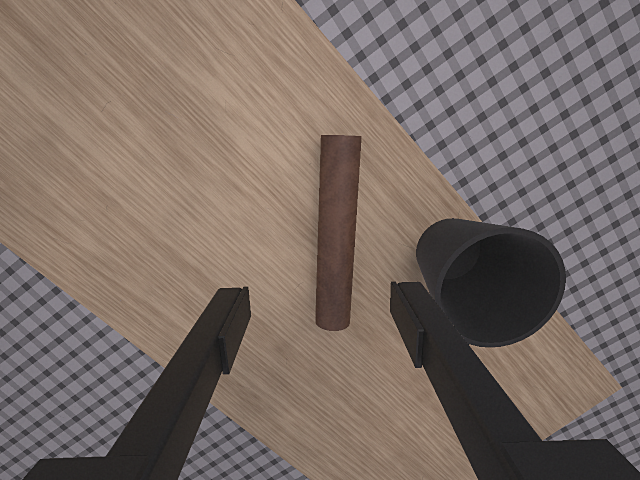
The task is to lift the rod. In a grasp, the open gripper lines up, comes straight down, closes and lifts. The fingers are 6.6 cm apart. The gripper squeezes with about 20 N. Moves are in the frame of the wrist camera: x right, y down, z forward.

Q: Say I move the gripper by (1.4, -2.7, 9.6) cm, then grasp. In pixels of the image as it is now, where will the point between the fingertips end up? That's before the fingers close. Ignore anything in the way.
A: (339, 240)

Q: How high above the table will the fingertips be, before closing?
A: 2.6 cm

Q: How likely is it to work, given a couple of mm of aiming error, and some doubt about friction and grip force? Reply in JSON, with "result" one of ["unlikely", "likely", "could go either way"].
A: {"result": "unlikely"}
